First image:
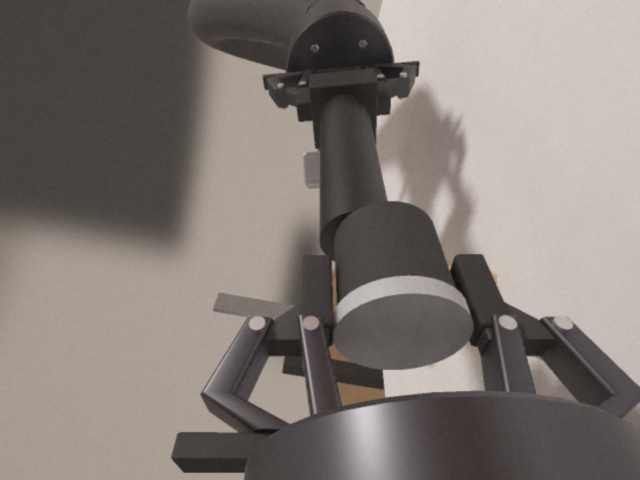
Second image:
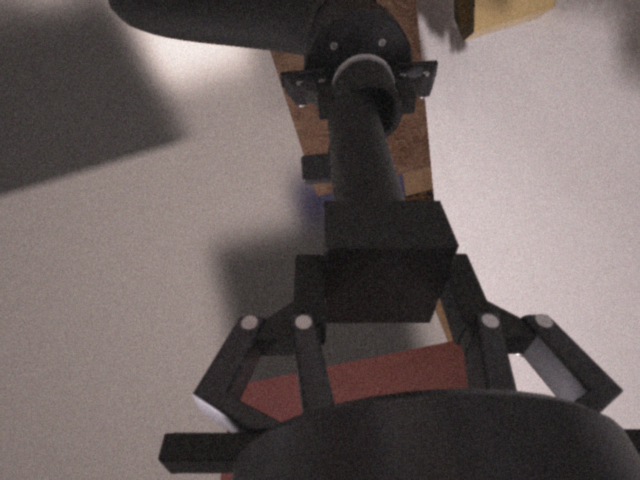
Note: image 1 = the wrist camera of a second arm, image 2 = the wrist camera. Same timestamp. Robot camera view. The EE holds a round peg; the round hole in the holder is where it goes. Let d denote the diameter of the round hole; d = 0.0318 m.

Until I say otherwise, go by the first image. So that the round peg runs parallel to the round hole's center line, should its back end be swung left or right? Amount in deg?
0°

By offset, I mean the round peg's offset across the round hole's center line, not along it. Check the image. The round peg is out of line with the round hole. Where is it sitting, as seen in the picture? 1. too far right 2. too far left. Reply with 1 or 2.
2

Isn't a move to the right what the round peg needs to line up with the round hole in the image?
Yes

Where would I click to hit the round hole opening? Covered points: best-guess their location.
(384, 240)

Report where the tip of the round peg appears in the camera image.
(357, 240)

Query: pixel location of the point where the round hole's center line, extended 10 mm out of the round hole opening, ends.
(381, 223)

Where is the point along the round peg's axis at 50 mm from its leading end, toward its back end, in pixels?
(349, 170)

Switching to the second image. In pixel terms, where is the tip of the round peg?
(352, 115)

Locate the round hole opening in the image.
(369, 114)

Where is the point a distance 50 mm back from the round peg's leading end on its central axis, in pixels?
(360, 160)

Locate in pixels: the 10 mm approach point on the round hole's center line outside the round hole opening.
(371, 122)

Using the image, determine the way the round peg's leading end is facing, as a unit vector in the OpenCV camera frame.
[-0.01, -0.68, 0.73]

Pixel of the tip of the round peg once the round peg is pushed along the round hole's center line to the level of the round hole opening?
(352, 114)

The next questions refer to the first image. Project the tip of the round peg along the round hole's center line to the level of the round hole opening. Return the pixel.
(357, 241)
